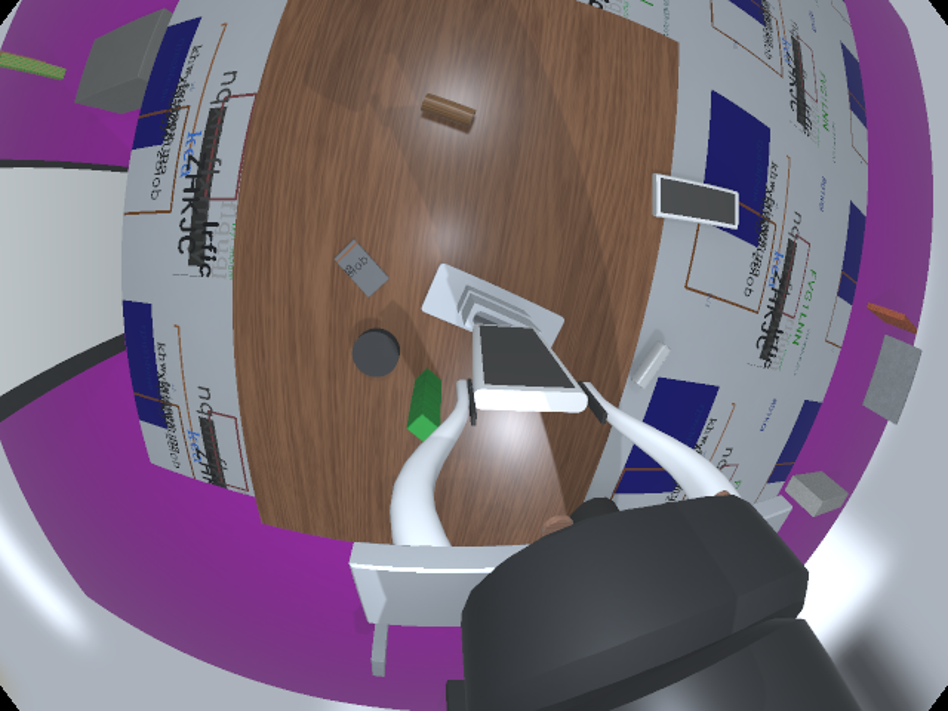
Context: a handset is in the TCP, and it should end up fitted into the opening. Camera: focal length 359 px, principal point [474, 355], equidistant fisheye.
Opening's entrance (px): [504, 329]
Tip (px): [505, 331]
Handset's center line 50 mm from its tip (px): [512, 350]
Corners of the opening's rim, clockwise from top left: [477, 309], [536, 335], [529, 348], [471, 323]
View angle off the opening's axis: 17°
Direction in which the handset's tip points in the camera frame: [0.00, -0.29, 0.96]
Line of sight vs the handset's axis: 14°
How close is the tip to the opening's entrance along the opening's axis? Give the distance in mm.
Unclear from this far: about 0 to 17 mm. A closer look would settle it.
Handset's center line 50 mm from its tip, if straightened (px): [518, 353]
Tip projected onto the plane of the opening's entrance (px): [503, 329]
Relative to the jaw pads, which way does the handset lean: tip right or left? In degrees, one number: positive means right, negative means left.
4
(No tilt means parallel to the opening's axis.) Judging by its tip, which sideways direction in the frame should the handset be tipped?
Left
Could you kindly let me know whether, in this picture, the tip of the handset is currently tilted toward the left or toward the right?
The tip is tilted toward the right.
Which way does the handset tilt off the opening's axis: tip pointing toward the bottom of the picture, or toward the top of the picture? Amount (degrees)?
Down, 2°
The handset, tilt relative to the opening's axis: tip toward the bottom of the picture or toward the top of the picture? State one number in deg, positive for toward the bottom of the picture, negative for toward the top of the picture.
2
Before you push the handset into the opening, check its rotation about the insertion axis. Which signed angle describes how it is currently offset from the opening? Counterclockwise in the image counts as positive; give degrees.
+21°
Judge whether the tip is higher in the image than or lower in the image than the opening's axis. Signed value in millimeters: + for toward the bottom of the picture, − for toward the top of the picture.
0
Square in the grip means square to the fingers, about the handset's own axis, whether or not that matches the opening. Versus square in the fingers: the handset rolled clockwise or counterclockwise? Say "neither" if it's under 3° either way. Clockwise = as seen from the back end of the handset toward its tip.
neither
